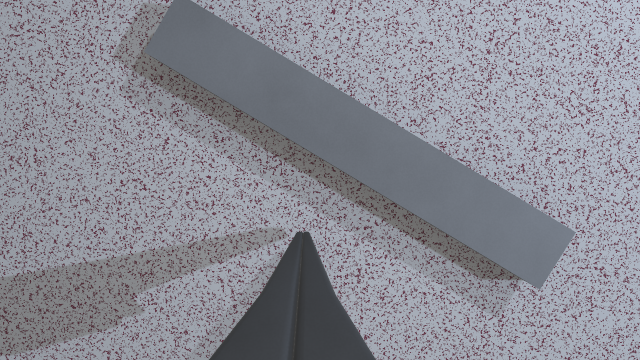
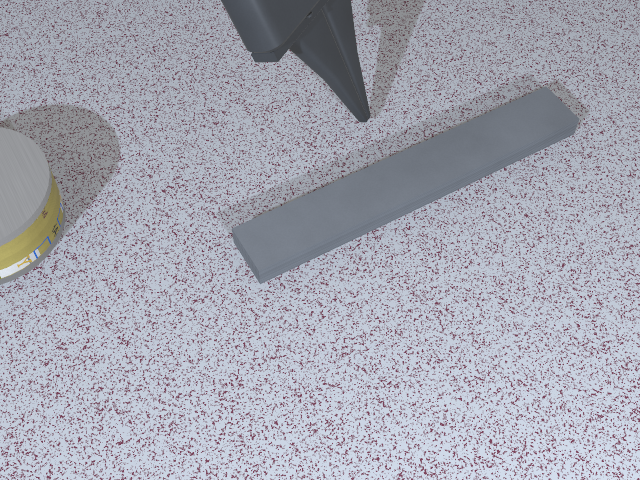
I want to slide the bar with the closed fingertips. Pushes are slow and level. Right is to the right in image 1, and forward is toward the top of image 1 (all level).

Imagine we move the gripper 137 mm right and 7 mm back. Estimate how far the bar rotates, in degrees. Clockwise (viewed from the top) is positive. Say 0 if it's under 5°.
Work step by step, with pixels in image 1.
The push goes from [303, 235] to [586, 250].
In image 1, it goes mostly right.
The center of mass is at [358, 143].
The push's line passes below the center of mass.
Pushing right, below the center of mass, turns it counterclockwise.
Answer: -9
